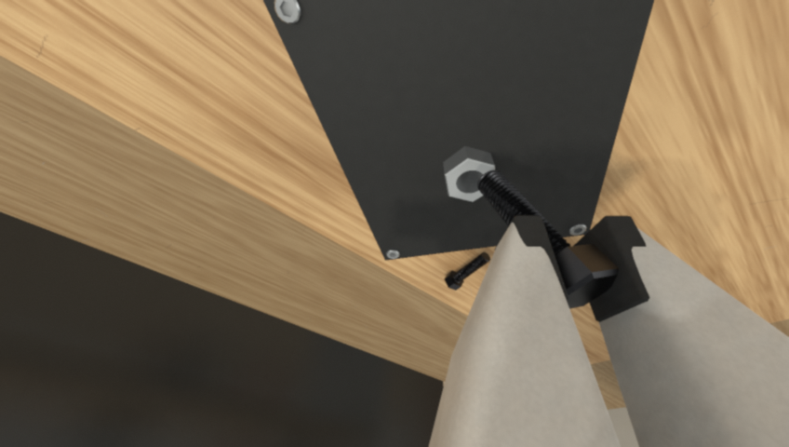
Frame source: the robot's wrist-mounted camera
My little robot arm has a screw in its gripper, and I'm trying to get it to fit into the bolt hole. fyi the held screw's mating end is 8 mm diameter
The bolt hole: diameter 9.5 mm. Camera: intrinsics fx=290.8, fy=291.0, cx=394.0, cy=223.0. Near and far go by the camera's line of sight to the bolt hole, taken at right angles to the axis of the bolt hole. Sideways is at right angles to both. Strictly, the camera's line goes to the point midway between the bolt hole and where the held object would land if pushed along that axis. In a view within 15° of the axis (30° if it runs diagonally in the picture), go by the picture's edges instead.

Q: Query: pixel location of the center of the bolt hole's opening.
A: (470,182)
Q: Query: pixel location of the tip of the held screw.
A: (488,180)
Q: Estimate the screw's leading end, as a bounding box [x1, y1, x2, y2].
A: [476, 169, 500, 191]
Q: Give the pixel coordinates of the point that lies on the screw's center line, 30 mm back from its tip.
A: (556,257)
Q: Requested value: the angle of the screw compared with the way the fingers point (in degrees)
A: 20 degrees
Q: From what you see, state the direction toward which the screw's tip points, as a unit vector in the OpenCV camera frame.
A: [-0.28, -0.67, 0.69]
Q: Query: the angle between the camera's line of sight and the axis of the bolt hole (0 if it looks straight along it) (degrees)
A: 38 degrees
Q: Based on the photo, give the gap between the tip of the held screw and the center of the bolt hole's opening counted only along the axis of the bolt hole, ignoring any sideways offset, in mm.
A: 8.4 mm
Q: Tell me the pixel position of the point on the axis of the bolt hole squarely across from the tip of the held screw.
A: (474,198)
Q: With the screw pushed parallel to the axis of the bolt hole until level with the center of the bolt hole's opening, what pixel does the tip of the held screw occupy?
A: (484,164)
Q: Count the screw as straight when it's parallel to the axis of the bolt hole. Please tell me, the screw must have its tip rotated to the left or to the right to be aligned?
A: To the right.
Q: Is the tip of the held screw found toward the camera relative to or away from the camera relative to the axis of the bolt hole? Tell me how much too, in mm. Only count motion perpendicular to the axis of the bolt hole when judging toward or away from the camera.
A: Toward, 5.4 mm
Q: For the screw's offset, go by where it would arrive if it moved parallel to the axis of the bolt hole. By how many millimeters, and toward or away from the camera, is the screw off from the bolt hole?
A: 5.4 mm toward the camera.
